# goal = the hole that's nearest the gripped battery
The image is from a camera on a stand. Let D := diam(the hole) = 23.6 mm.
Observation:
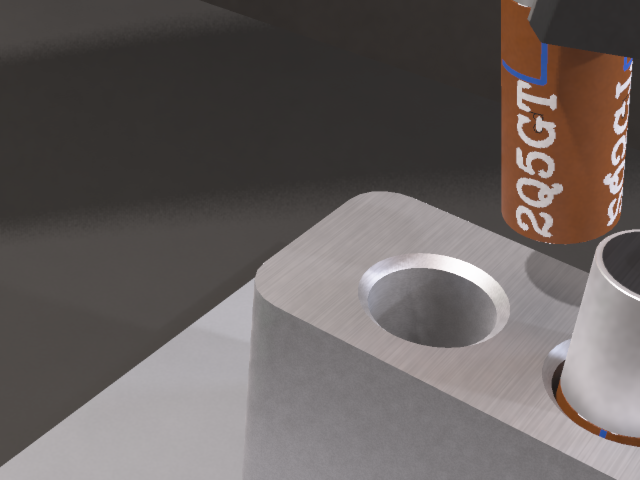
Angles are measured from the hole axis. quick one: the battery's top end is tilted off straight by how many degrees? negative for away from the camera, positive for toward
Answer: +4°
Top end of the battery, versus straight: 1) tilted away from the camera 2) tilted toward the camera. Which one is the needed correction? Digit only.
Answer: 1
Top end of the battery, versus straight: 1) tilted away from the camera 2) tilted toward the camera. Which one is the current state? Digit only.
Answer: 2
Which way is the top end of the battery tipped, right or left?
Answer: It's tipped left.
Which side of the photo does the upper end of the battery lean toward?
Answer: The left.
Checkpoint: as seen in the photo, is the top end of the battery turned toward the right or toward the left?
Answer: left
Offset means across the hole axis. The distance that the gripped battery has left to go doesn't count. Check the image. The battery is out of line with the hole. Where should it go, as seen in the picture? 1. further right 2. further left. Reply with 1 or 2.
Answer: 2
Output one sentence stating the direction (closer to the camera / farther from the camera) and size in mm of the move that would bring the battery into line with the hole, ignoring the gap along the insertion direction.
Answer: Move it 13.2 mm closer to the camera.
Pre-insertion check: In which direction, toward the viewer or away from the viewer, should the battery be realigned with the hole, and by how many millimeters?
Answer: Toward the viewer, 13.2 mm
